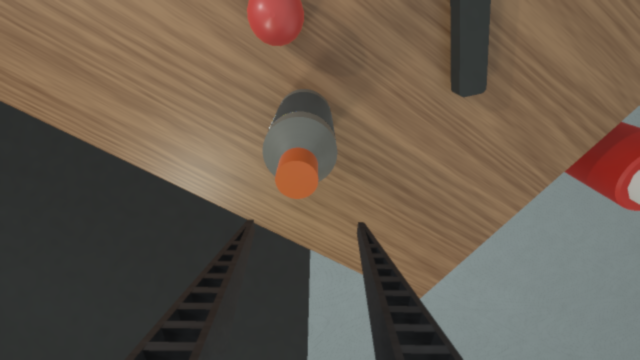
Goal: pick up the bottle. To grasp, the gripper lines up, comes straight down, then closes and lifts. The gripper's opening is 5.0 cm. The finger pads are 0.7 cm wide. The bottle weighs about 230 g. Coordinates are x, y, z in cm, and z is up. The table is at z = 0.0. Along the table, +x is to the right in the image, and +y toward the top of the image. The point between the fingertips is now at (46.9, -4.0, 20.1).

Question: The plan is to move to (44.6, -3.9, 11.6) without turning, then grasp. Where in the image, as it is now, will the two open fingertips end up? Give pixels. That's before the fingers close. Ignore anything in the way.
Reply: (243, 155) and (311, 157)

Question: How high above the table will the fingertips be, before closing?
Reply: 11.6 cm

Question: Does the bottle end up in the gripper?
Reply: No.

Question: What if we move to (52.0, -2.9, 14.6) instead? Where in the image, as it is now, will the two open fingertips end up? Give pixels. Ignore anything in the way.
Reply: (349, 157) and (427, 160)

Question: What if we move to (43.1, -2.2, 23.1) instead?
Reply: (128, 235) and (266, 238)
